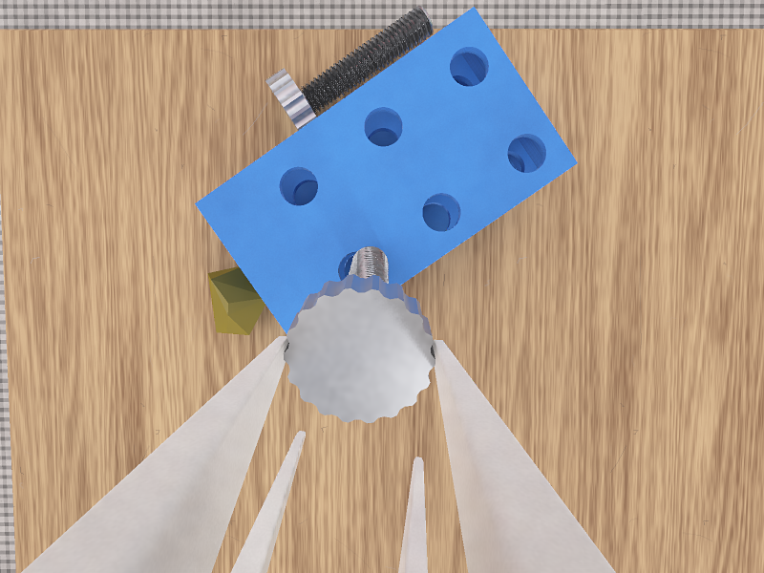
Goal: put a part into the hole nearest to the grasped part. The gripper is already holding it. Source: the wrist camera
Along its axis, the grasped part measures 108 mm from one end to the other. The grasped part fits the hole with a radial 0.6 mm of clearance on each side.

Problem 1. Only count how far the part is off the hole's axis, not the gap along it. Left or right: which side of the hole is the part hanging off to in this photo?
right
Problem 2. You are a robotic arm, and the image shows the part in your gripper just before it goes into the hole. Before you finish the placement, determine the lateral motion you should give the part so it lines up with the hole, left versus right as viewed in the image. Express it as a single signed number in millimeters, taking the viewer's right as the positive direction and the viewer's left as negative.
-7.4 mm
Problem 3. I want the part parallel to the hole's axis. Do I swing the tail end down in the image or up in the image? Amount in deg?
17° up
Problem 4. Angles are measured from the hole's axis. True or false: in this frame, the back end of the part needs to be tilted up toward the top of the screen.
True
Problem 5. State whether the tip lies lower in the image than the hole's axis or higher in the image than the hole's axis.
higher
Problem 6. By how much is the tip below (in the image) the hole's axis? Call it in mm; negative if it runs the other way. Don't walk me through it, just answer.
-4.4
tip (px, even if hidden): [370, 262]
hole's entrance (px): [357, 270]
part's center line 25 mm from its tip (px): [368, 277]
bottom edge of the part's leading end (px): [370, 278]
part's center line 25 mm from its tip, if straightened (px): [369, 262]
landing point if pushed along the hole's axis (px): [370, 262]
